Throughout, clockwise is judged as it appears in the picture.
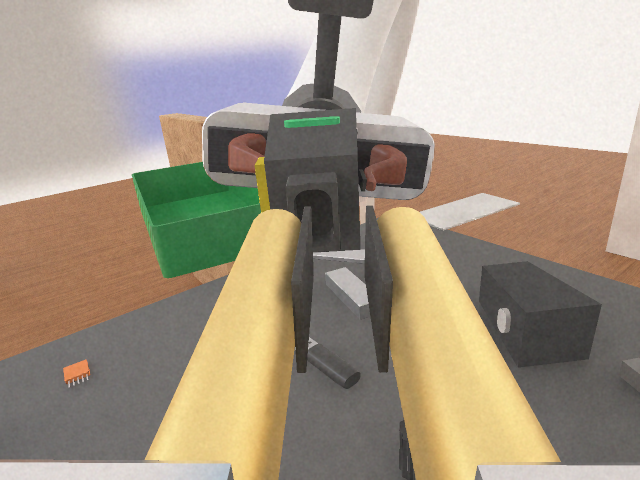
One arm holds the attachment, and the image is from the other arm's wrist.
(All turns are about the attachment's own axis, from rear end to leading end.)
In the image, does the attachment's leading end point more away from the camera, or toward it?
Toward
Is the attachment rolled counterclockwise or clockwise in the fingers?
Counterclockwise
